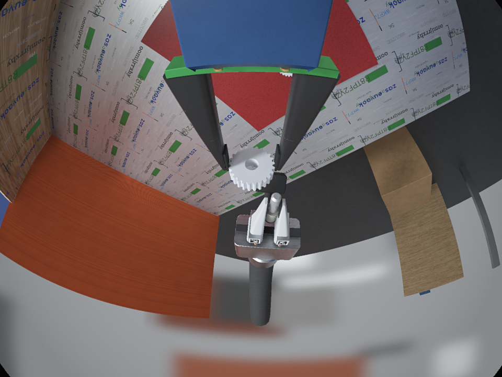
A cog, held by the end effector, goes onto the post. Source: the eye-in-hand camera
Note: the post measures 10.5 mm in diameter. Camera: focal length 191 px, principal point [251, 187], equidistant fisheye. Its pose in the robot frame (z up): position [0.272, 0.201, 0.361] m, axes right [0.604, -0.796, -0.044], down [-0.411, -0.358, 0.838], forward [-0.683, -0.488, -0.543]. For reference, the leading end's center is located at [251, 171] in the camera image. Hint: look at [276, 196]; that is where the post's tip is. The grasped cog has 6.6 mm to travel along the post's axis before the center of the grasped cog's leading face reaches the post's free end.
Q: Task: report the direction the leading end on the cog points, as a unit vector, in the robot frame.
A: [-0.79, -0.60, -0.12]
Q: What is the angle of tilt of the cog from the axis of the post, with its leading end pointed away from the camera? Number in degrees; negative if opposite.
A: 0
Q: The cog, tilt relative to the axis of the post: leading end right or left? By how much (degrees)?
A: 0 degrees
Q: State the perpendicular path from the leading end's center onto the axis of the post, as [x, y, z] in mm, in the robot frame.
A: [13.6, -23.3, 25.0]
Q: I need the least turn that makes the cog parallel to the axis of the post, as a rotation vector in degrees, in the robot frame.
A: [0, 0, 0]
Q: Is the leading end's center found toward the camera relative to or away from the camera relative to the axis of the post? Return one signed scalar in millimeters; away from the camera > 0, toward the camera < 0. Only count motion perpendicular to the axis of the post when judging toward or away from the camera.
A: 22.5
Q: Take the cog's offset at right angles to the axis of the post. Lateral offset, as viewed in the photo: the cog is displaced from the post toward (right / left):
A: Left
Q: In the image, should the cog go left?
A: No
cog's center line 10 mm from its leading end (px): [251, 166]
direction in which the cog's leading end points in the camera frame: [0.00, 0.44, 0.90]
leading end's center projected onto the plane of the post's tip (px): [251, 174]
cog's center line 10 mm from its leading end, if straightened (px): [251, 166]
